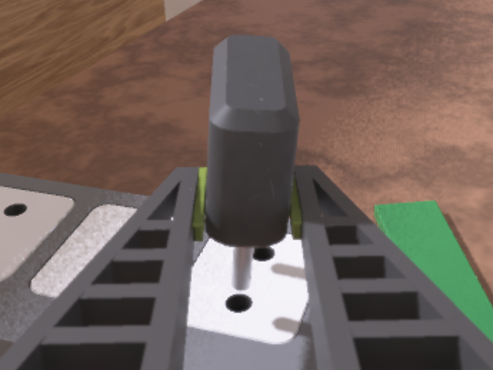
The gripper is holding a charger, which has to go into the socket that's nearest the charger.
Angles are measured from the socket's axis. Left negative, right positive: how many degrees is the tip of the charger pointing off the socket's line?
-6°
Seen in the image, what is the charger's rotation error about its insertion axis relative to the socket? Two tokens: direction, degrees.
anticlockwise 19
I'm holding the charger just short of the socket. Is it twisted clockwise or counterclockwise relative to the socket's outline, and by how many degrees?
Counterclockwise, 19 degrees.
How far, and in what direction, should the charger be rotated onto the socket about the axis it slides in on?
19 degrees clockwise
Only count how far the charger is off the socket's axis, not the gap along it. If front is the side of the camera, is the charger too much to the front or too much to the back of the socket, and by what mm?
Too much to the front, 3.0 mm.
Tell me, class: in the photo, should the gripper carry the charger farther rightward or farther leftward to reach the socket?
It should carry it farther rightward.
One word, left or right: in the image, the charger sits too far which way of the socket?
left
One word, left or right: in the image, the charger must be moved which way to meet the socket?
right
